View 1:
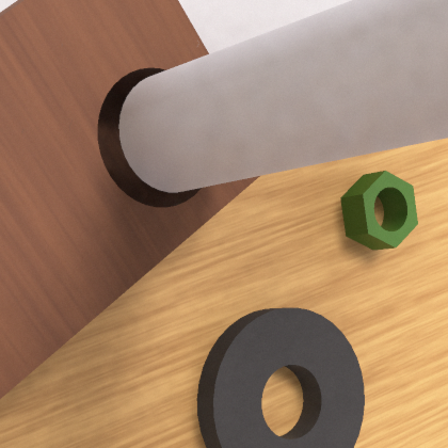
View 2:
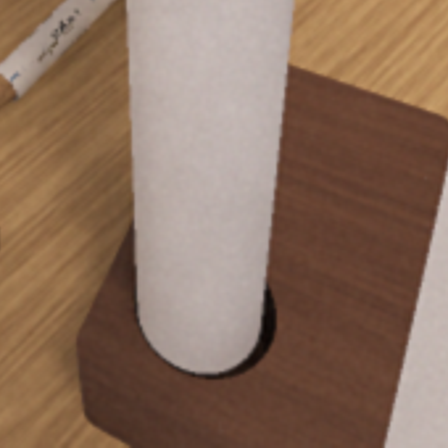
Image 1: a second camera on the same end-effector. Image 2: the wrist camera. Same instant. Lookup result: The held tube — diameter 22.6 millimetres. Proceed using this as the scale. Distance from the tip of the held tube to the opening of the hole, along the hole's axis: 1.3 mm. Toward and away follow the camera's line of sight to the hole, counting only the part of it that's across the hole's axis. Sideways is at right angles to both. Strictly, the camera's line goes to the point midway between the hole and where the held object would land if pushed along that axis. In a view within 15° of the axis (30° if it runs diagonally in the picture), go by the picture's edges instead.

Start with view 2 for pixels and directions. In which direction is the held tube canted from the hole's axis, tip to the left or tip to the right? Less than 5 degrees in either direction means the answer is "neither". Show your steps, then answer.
Tip at (198,310)
50 mm back along its center line: (203,146)
If it were straight, that would be at (203,147)
The difference has a component of 0.4 px to the left
At about 6.5 px/mm, that's 0.4 / 6.5 = 0.1 mm
Its back end leans asin(0.1 / 50) = 0° that way
So: neither
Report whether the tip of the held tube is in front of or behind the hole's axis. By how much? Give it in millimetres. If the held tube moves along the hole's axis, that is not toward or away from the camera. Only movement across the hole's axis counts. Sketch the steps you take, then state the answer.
View 2: tip at (198,310), hole at (204,306)
View 1: tip at (170,133), hole at (158,138)
Let g be the gap along the axis, d the offset away from view 2's camera, and s the offset to the right in view 2
s ≈ -1.1 mm
In view 2 it looks -0.9 mm out along the axis: 0.47 g + 0.88 d = -0.9
In view 1 it looks 2.5 mm out along the axis: 0.53 g - 0.68 d - 0.51 s = 2.5
Solving: g = 1.4 mm, d = -1.8 mm
So: 1.8 mm in front
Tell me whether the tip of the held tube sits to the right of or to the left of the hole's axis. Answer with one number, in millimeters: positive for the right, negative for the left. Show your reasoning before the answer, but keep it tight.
Tip at (198,310), hole at (204,306)
Gap along the axis ≈ 1.3 mm
Pushed straight in, it lands at (198,314)
Its miss has a component of 5.8 px to the left
Scale that way ≈ 5.47 px/mm
Offset = 5.8 / 5.47 = 1.1 mm
So: -1.1
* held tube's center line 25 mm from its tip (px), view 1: (244,112)
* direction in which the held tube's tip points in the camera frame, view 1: [-0.52, -0.05, 0.85]
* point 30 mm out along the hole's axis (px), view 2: (207,215)
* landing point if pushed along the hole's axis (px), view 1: (166,134)
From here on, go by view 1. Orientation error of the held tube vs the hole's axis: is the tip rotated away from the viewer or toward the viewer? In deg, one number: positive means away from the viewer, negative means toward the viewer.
0
